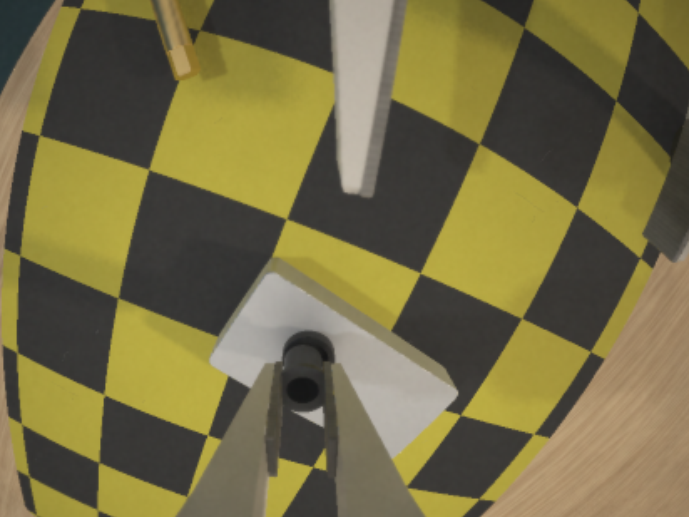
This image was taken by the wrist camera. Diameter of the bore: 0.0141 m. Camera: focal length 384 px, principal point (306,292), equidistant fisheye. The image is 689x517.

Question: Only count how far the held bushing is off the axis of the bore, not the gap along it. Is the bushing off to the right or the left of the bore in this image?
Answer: The left
